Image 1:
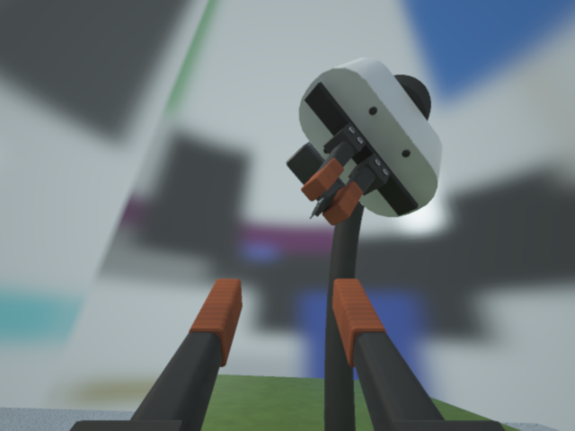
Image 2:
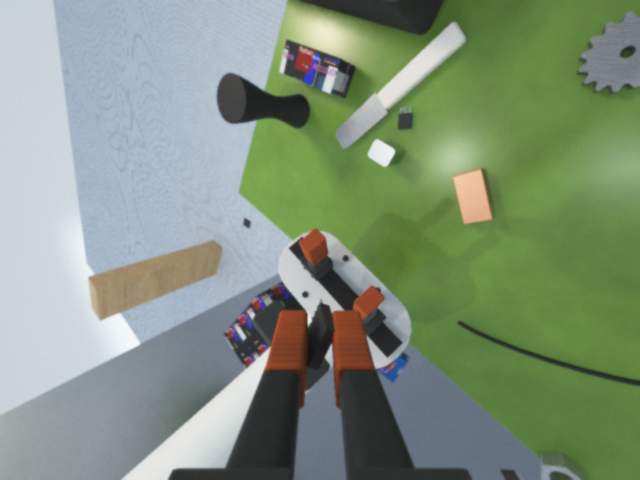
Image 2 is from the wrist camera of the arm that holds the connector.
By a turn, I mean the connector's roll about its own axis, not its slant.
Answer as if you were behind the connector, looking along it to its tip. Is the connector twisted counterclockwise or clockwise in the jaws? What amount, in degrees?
clockwise, 23°
